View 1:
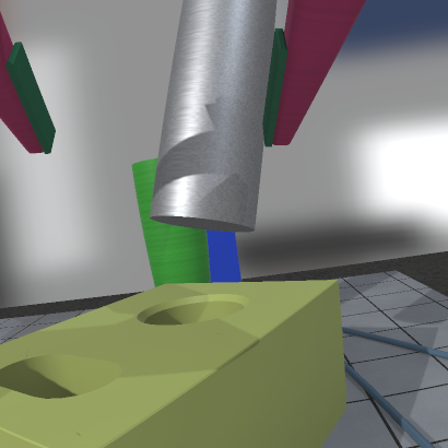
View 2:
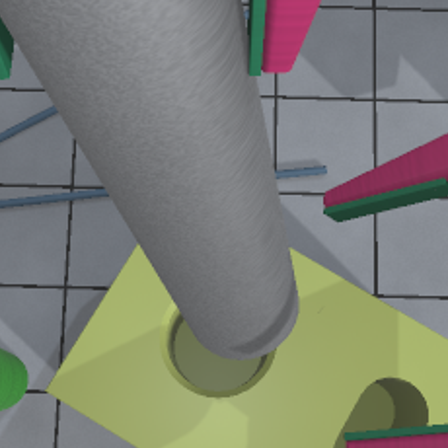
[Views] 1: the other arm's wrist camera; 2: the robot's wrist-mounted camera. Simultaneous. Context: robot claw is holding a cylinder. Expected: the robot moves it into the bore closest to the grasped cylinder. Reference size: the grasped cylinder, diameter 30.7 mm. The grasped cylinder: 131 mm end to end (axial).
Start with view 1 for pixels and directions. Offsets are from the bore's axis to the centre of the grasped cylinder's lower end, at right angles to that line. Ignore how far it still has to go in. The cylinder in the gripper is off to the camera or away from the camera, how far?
To the camera, 7 mm.
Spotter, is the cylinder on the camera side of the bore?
Yes
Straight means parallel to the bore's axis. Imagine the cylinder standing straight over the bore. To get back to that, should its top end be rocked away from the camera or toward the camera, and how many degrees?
Toward the camera, 9 degrees.
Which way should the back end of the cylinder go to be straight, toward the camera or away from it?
Toward the camera, by 9°.
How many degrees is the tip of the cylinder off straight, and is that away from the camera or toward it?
9°, toward the camera
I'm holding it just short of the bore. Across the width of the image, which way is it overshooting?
To the right.
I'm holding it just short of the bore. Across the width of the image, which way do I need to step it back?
To the left.
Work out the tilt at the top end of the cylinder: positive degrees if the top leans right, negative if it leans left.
+15°
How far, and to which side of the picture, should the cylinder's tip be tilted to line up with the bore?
15° to the right
